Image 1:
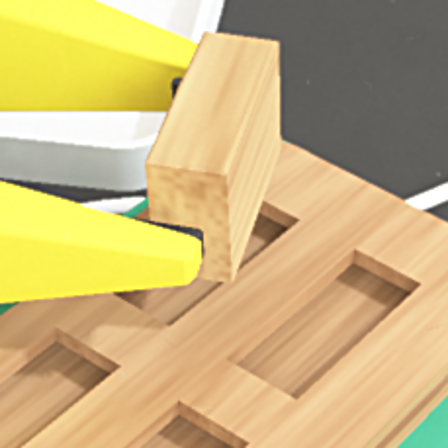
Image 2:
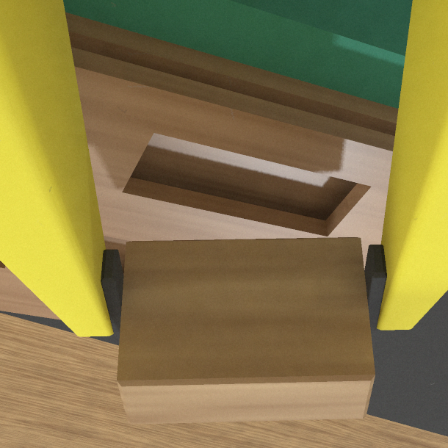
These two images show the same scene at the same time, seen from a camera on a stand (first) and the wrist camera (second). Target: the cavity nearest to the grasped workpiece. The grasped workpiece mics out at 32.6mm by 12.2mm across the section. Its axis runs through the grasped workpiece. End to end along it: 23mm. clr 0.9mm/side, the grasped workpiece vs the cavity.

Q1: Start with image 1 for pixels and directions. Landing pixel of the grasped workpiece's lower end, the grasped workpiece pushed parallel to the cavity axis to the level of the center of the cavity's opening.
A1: [220, 261]
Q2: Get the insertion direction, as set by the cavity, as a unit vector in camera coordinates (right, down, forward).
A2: [-0.07, 0.68, 0.73]
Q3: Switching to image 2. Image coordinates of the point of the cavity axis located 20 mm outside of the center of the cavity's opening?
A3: [257, 305]
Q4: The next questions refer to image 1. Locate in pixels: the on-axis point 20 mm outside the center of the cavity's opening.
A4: [204, 157]
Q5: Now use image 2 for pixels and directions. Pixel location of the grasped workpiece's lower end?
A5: [244, 261]
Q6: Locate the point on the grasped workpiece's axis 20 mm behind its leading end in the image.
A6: [246, 385]
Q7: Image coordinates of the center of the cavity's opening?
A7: [248, 189]
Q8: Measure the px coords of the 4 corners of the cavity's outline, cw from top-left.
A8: [153, 132], [371, 186], [327, 236], [121, 192]
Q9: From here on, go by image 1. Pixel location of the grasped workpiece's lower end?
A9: [220, 211]
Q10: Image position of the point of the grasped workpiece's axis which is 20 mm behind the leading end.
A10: [215, 111]
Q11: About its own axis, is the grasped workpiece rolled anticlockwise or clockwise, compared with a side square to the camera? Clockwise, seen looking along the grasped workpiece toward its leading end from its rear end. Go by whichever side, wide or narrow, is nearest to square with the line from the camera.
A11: clockwise
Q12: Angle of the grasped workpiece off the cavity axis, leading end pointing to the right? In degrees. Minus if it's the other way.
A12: 2
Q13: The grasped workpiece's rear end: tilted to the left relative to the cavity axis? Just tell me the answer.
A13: yes
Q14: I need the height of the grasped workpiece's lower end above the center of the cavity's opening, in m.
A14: 0.0108 m
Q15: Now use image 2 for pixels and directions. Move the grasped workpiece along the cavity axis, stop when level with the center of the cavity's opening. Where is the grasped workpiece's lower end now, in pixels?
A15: [240, 202]
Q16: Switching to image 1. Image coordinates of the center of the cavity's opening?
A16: [205, 253]
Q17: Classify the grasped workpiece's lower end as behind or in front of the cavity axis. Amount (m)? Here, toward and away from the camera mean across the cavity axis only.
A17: in front, 0.0020 m
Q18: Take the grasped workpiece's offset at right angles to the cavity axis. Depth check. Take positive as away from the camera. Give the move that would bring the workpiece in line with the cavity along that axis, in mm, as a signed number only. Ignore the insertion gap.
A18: +2.0
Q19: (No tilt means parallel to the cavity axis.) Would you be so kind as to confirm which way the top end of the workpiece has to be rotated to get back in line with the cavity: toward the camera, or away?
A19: Away
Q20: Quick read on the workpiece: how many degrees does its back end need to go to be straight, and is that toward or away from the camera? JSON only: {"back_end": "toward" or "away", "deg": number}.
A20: {"back_end": "away", "deg": 2}
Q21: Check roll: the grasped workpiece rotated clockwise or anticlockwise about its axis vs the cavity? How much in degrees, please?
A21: anticlockwise, 25°
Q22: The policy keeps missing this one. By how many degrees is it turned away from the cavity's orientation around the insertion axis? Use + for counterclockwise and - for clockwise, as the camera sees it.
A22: 25°
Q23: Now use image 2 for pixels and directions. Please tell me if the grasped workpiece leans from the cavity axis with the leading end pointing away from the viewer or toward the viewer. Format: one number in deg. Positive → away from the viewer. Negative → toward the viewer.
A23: 2
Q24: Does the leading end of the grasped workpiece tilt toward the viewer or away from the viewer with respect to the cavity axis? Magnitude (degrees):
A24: away, 2°
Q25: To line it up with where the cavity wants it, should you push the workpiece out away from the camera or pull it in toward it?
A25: Pull in
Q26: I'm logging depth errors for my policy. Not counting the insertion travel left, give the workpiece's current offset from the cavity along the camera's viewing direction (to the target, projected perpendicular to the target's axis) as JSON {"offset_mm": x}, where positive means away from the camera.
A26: {"offset_mm": 3.0}
